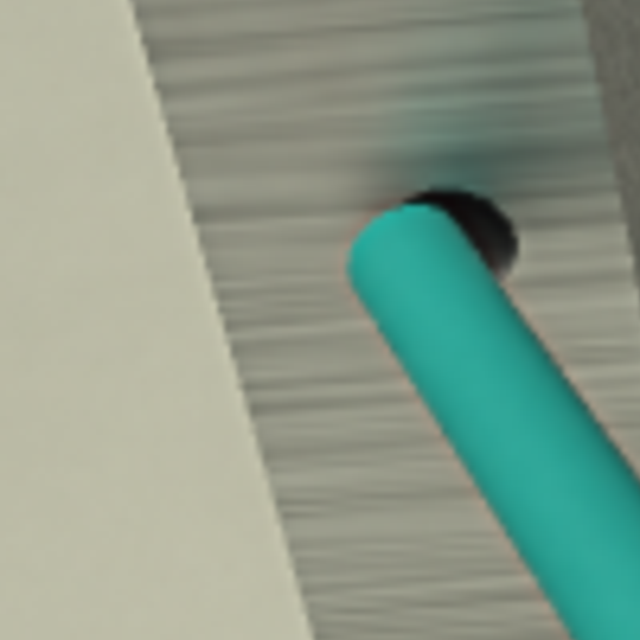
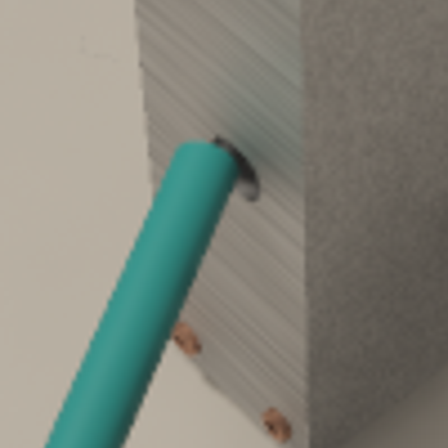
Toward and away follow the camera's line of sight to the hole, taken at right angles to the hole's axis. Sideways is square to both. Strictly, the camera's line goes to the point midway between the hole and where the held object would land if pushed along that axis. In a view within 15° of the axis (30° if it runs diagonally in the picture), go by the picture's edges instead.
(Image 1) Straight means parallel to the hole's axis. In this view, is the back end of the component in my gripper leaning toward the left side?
No

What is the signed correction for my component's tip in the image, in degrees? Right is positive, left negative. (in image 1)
26°

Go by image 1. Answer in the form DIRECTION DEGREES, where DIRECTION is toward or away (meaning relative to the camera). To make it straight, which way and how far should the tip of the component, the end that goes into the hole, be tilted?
toward 16

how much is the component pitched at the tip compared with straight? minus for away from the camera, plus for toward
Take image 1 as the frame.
-16°

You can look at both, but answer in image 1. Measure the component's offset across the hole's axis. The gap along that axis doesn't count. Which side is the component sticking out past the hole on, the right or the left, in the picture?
left

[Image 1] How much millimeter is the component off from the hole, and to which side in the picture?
3 mm to the left

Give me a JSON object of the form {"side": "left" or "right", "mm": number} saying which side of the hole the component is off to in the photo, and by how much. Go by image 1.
{"side": "left", "mm": 3}
